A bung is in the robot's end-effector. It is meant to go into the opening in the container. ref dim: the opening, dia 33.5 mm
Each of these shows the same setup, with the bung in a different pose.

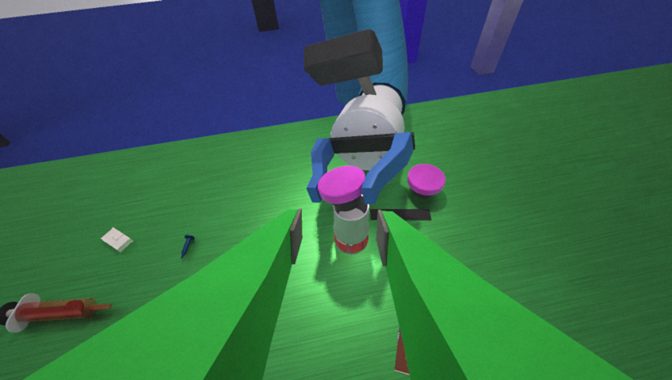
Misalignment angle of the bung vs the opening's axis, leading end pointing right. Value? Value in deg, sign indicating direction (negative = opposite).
12

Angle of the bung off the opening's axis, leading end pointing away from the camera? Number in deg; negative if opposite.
-12

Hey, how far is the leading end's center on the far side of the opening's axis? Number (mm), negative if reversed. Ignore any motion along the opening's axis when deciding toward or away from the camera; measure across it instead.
1

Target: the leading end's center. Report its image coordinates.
[347, 201]

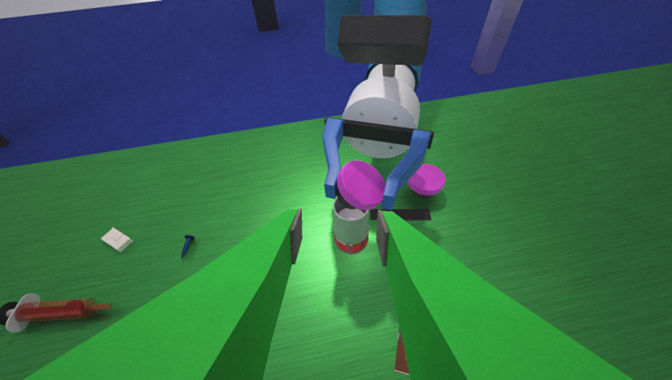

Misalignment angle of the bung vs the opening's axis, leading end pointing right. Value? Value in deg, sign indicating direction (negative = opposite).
-30

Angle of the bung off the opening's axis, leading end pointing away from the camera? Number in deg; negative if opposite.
7

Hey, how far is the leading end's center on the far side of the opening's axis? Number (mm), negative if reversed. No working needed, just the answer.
-2

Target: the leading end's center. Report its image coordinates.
[349, 196]
